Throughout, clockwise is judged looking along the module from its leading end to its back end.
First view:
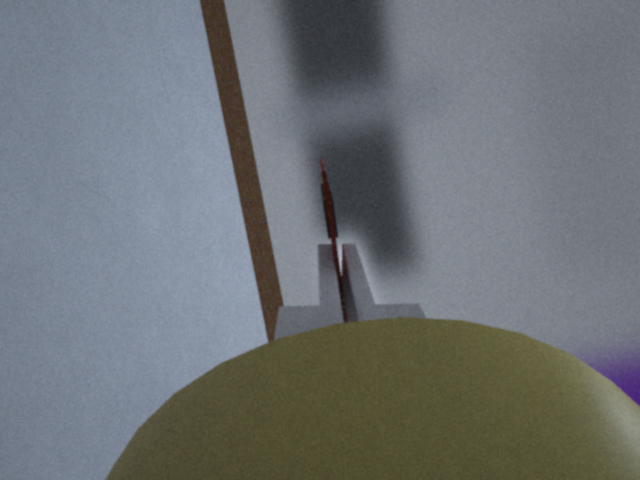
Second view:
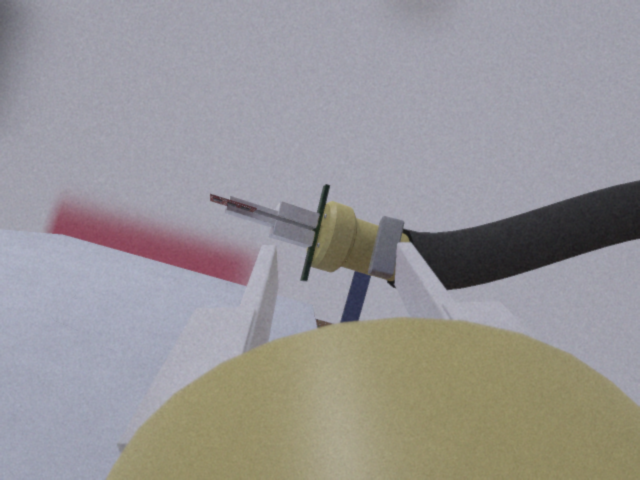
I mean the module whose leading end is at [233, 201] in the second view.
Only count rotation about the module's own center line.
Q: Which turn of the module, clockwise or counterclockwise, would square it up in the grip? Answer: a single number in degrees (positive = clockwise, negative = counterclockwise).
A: -0.1
